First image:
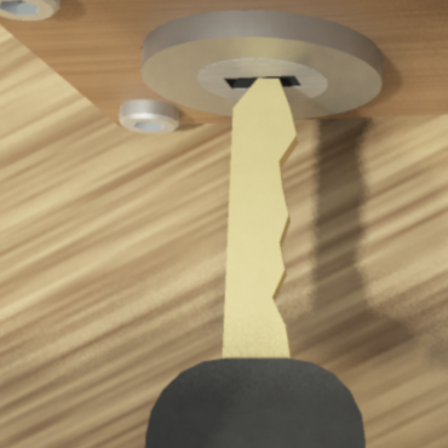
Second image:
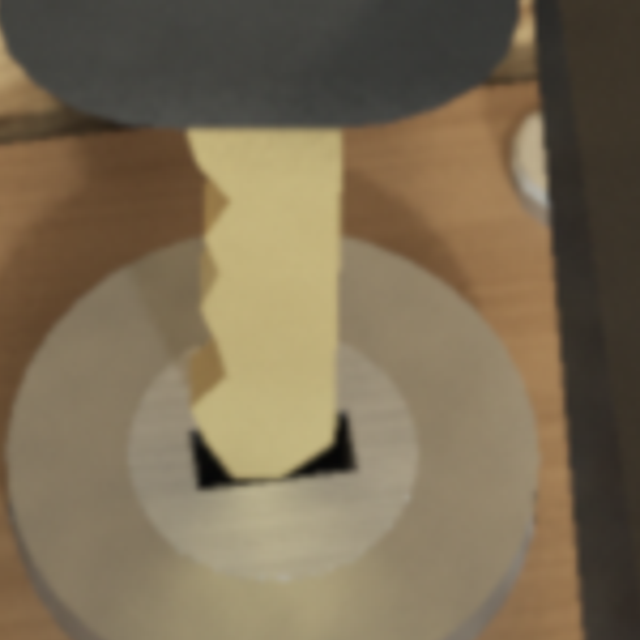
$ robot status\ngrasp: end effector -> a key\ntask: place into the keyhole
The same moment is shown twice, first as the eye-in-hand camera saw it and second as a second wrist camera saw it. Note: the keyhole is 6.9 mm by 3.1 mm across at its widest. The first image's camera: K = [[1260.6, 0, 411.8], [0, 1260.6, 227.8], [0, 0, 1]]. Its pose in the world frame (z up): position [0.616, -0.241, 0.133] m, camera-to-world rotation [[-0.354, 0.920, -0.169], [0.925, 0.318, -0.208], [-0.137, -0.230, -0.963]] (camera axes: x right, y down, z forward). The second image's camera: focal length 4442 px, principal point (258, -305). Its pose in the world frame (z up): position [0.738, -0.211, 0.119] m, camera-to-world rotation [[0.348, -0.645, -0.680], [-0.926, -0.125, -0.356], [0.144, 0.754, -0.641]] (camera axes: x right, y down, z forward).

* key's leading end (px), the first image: (269, 83)
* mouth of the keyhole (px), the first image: (262, 81)
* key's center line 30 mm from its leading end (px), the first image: (258, 397)
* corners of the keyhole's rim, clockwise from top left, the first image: (223, 77), (294, 74), (301, 85), (232, 88)
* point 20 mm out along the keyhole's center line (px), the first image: (255, 287)
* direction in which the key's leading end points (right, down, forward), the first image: [0.01, -0.97, 0.23]
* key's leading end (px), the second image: (257, 451)
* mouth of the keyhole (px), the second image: (272, 451)
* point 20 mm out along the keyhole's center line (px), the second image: (274, 188)
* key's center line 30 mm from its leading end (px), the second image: (257, 39)
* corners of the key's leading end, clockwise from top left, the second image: (234, 426), (279, 426), (279, 477), (234, 477)
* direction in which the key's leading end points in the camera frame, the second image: [0.00, 0.65, 0.76]
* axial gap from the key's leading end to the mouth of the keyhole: 0.1 mm
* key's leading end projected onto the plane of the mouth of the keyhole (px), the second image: (257, 453)
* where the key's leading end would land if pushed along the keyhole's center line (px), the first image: (269, 81)
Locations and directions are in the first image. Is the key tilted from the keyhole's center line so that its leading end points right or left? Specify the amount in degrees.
0 degrees
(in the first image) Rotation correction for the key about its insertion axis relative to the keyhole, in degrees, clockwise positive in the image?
-8
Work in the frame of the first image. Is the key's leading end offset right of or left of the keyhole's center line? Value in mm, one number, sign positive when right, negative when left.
+0.7
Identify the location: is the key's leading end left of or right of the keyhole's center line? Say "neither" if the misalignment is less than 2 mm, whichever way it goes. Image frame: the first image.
neither
